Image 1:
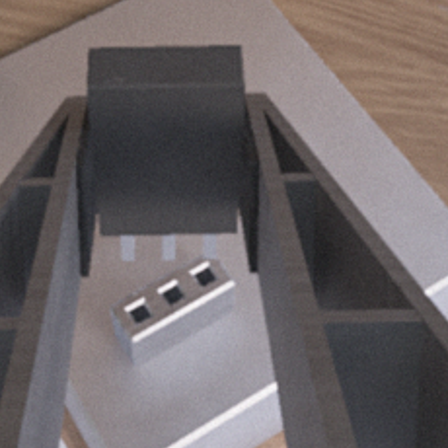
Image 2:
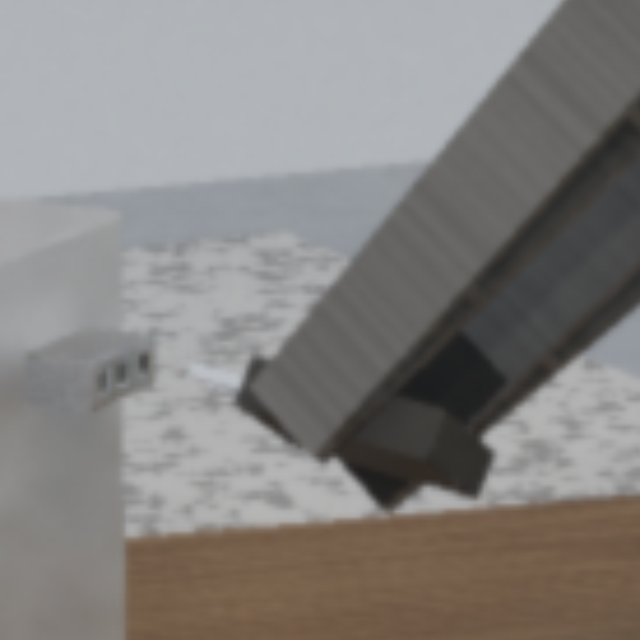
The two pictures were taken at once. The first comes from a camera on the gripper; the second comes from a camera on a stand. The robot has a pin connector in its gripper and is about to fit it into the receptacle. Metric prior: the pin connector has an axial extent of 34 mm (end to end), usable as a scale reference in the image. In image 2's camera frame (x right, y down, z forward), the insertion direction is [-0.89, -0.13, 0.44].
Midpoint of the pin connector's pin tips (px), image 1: (168, 255)
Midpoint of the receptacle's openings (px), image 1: (172, 293)
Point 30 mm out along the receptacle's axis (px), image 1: (163, 180)
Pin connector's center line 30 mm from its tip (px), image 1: (165, 91)
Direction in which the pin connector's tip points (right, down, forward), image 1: [0.01, 0.69, 0.72]
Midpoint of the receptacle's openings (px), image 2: (125, 373)
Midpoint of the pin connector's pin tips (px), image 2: (211, 383)
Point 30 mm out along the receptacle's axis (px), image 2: (354, 401)
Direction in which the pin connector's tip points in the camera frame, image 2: [-0.83, -0.26, 0.49]
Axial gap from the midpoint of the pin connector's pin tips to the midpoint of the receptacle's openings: 11.5 mm
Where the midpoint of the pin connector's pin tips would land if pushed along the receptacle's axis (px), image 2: (125, 373)
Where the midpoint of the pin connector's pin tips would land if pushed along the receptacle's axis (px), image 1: (172, 293)
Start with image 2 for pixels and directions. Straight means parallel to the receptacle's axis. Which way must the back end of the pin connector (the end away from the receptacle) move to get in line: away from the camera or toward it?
Away from the camera
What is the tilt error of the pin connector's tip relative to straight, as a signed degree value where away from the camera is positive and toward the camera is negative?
+4°
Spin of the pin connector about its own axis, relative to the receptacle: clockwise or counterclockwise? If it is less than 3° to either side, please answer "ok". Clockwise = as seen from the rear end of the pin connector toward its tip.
Clockwise
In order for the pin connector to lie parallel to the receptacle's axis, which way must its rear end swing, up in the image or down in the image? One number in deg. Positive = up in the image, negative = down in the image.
+8
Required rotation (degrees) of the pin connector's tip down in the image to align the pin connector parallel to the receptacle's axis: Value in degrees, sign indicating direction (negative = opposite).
+8
